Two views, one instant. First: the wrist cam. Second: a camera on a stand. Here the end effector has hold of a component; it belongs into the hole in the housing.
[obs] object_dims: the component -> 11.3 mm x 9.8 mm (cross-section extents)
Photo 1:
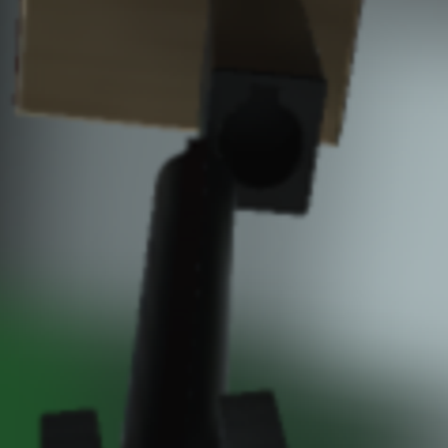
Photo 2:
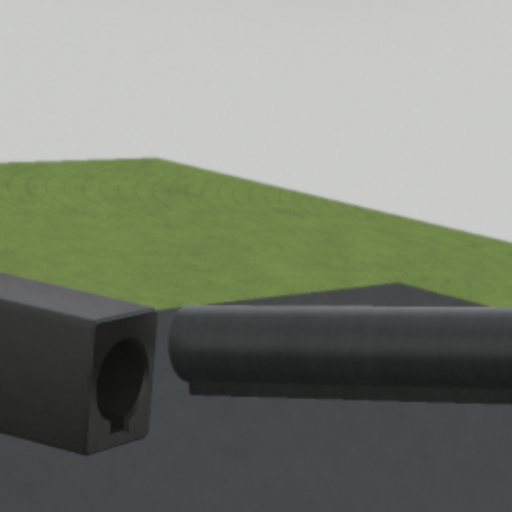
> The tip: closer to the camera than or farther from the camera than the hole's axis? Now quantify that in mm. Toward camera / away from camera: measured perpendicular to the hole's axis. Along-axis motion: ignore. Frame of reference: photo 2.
farther, 5.9 mm
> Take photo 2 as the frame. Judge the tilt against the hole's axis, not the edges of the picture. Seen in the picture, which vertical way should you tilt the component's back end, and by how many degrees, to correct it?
Down, 10°
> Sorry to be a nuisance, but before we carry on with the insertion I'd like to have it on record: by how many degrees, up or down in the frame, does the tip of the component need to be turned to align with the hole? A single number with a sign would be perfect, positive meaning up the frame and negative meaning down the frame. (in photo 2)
+10°
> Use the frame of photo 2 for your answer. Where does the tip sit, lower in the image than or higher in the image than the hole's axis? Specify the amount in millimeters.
higher, 6.6 mm
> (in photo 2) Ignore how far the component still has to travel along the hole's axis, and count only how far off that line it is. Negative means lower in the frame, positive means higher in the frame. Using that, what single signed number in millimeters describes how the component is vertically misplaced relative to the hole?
+6.6 mm
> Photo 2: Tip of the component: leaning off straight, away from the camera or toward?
Away
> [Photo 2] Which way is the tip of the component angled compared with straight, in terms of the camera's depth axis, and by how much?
Away from the camera, 2°
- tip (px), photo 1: (195, 187)
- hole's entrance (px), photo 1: (260, 144)
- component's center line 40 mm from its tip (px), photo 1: (178, 377)
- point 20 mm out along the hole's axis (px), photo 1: (266, 193)
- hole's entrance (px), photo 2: (122, 381)
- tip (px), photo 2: (189, 343)
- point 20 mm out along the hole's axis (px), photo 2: (258, 415)
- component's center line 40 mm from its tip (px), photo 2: (474, 348)
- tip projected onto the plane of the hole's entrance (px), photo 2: (159, 336)
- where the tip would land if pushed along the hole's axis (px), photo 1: (195, 175)
